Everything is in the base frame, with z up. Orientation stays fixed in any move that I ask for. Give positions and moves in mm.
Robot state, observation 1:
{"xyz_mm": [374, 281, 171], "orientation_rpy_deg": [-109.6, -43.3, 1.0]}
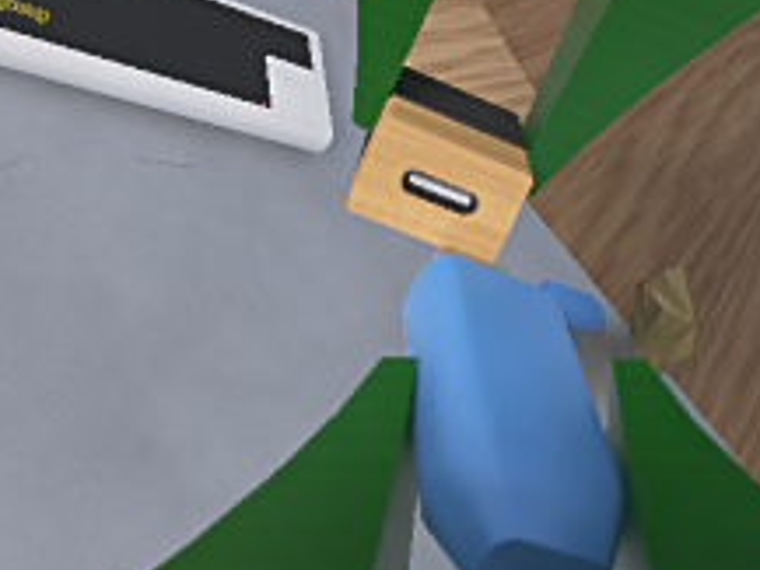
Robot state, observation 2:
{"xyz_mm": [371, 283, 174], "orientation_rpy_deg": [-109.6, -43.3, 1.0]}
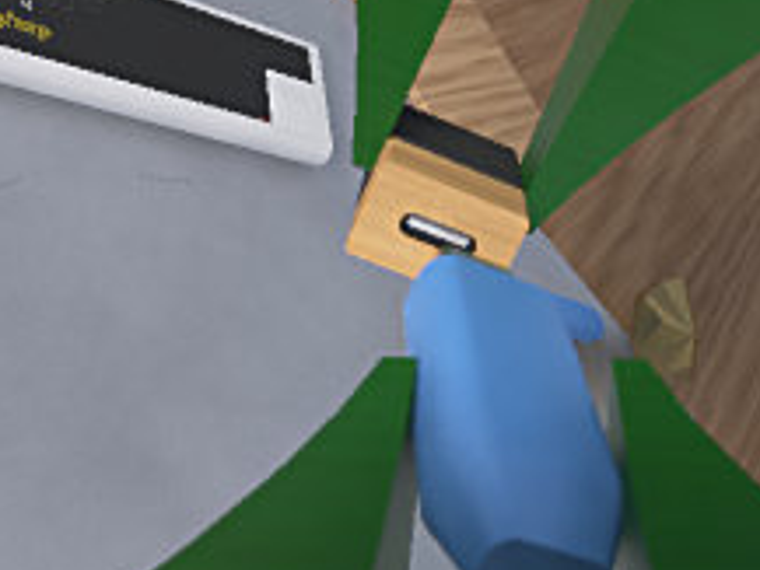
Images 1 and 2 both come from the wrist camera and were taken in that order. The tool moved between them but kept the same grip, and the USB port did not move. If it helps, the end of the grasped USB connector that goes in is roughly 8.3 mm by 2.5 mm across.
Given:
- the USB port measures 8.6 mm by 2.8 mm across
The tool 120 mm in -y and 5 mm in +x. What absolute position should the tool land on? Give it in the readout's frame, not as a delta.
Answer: [376, 163, 174]

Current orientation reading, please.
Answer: [-109.6, -43.3, 1.0]
